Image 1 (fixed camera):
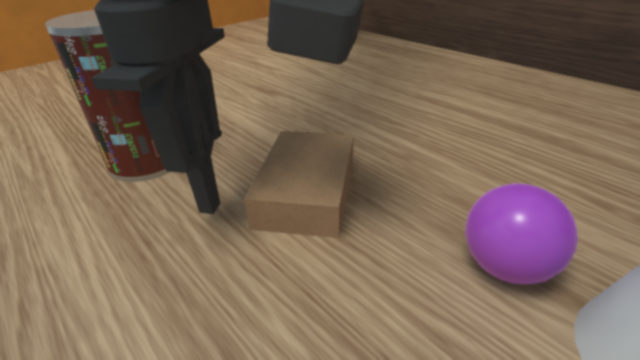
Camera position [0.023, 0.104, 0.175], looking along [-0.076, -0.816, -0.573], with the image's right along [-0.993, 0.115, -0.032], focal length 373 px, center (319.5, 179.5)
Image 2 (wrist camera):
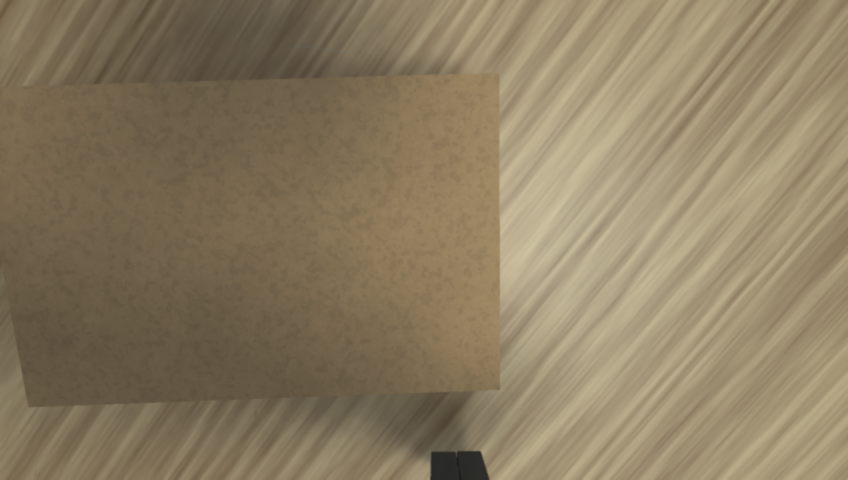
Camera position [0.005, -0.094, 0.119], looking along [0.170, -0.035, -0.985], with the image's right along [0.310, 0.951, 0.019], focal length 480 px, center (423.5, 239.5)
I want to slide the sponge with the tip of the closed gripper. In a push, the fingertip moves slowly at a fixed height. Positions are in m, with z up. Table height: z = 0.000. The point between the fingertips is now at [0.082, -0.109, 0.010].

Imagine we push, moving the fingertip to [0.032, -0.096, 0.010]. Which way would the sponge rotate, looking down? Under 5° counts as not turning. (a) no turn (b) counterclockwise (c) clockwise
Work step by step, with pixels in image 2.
The push goes from [455, 470] to [444, 272].
In image 2, it goes mostly up.
The center of mass is at [272, 237]. Projected to the push's height, it's at [277, 234].
The push's line passes right of the center of mass.
Pushing up, right of the center of mass, turns it counterclockwise.
Answer: b
